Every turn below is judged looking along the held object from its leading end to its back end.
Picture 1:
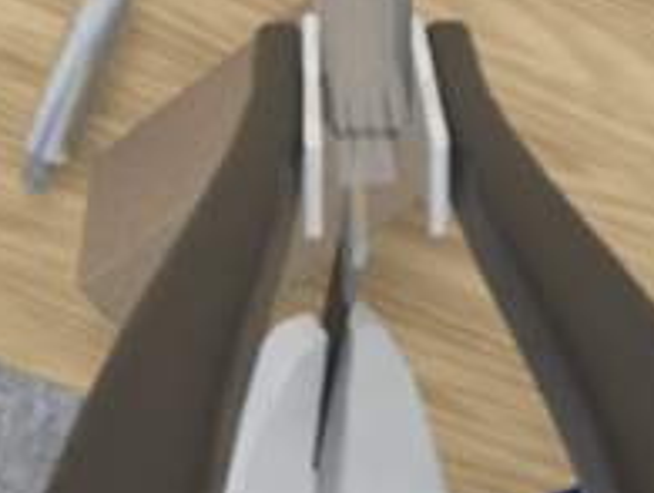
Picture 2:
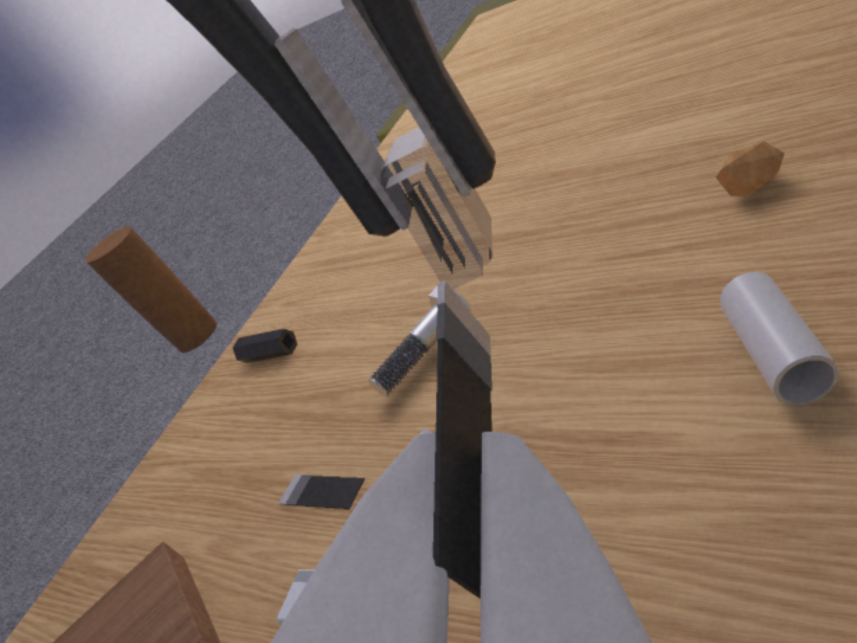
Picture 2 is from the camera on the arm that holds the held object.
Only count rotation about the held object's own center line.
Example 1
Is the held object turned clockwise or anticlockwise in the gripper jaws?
clockwise
